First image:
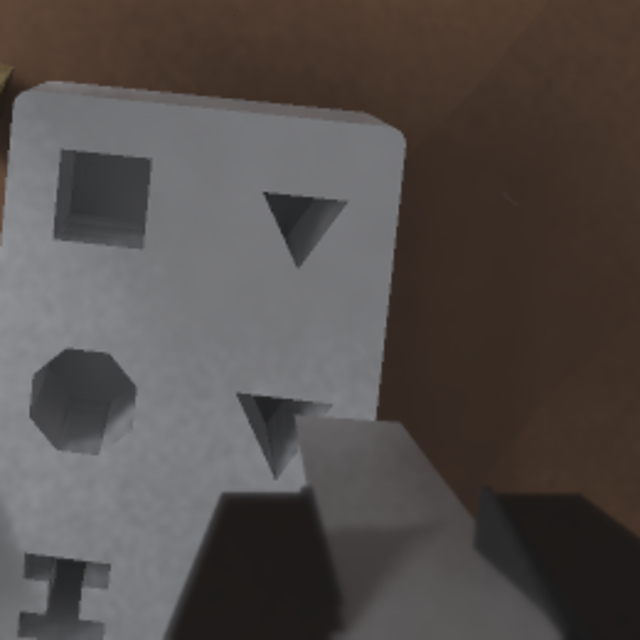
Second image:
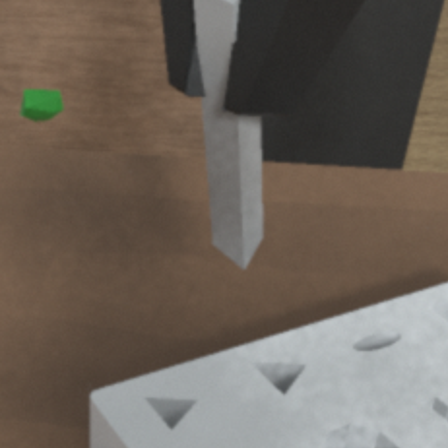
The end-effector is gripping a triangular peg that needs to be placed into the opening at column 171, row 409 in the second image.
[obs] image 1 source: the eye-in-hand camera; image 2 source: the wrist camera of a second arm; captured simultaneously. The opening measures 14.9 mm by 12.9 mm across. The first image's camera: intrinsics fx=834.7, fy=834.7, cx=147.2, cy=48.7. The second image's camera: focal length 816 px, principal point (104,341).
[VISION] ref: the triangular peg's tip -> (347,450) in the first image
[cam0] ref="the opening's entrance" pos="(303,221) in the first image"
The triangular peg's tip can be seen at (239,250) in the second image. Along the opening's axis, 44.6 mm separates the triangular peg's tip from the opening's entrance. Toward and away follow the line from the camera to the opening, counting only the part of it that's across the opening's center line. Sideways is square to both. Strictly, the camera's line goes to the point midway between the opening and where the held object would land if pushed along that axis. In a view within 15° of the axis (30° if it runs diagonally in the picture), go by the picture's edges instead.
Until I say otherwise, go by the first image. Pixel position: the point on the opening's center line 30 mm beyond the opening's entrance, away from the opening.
(331,273)
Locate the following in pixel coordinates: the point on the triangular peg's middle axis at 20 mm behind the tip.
(366,500)
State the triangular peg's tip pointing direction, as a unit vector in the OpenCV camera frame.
[0.13, 0.22, 0.97]
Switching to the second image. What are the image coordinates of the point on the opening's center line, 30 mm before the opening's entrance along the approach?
(179,318)
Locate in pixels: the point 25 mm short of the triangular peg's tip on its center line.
(236,168)
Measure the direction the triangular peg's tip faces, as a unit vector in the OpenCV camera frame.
[0.16, 0.66, 0.74]
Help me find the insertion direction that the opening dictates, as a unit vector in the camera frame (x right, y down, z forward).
[-0.02, 0.81, 0.59]
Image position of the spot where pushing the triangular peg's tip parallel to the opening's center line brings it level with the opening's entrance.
(221,389)
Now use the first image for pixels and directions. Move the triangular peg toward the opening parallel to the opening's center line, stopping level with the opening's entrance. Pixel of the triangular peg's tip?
(300,319)
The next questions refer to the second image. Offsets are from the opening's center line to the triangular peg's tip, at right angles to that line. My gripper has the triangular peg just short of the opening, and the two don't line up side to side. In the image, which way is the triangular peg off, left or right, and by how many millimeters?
Right, 13 mm
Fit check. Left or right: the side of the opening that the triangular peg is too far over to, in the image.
Right
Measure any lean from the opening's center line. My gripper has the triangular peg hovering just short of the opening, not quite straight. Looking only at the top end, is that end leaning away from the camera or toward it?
Toward the camera.
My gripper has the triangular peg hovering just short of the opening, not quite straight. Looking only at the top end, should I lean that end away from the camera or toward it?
Away from the camera.
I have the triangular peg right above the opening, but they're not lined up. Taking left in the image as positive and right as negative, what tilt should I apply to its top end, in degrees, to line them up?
-8°
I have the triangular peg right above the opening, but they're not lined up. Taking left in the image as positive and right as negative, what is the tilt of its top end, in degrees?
8°
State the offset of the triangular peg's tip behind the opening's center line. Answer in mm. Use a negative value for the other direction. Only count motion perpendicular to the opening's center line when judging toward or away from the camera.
+11
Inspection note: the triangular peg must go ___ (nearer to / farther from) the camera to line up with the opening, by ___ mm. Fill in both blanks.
Nearer to, 11 mm
